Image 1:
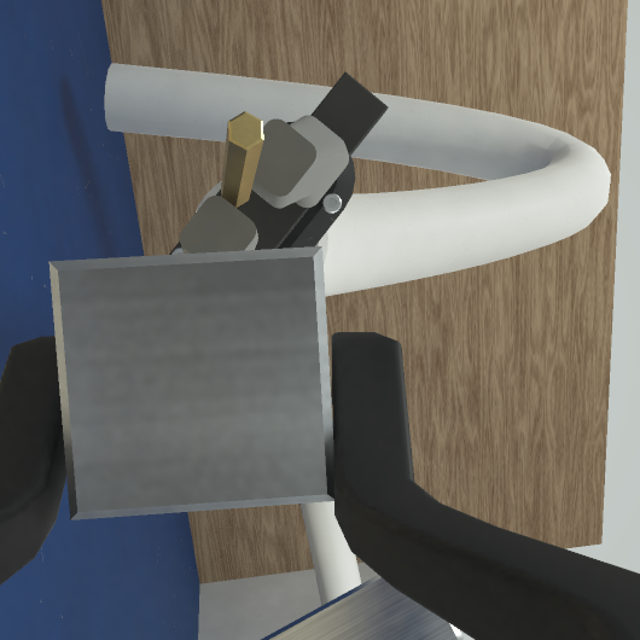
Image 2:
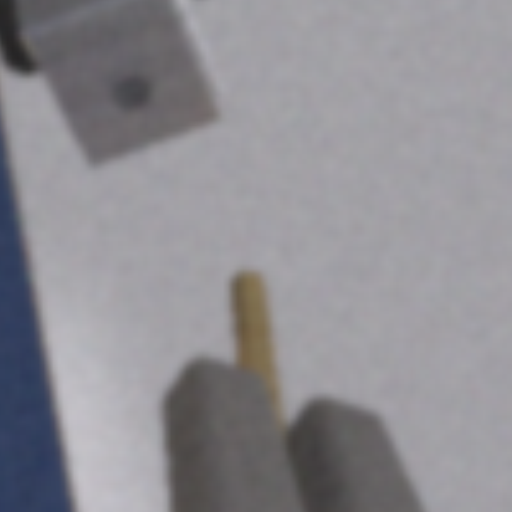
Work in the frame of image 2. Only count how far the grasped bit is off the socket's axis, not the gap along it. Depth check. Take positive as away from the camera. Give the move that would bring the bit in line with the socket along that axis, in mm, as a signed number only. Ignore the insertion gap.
-25.9
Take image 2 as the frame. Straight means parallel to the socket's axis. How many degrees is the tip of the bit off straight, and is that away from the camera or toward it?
7.1°, away from the camera
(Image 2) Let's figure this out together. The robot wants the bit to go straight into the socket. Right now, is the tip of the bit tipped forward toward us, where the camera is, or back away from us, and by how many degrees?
Back away from us, 7.1 degrees.
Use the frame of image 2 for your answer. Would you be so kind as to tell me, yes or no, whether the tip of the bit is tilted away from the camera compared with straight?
Yes
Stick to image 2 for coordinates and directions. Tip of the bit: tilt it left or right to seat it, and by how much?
Left by 6.2°
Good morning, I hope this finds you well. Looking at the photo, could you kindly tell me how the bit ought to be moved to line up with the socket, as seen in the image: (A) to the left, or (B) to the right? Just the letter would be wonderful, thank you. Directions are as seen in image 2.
A
